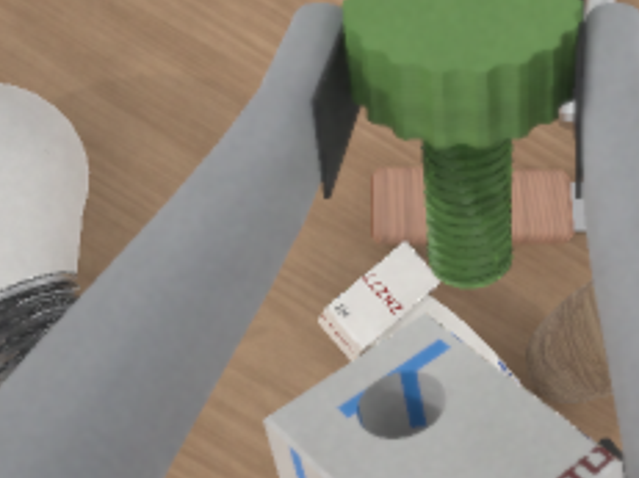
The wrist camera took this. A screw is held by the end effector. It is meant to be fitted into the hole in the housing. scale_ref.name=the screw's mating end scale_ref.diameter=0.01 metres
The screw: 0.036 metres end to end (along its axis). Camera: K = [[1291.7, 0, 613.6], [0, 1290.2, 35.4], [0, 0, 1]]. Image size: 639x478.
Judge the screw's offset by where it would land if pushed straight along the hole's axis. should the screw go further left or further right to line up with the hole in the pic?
further left
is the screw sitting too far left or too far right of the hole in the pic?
too far right
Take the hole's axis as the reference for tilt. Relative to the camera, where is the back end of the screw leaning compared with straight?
Toward the camera
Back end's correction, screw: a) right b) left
b
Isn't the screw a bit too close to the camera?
No
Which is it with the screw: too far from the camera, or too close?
Too far from the camera, 7 mm.
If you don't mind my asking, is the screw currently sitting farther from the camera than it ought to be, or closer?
farther
